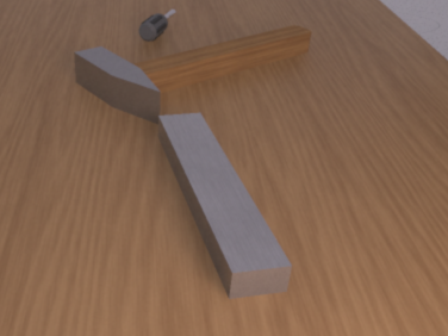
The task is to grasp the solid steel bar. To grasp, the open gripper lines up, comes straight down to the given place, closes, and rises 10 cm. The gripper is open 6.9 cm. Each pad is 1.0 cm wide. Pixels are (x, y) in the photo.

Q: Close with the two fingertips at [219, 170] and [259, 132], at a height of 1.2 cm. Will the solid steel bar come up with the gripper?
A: No
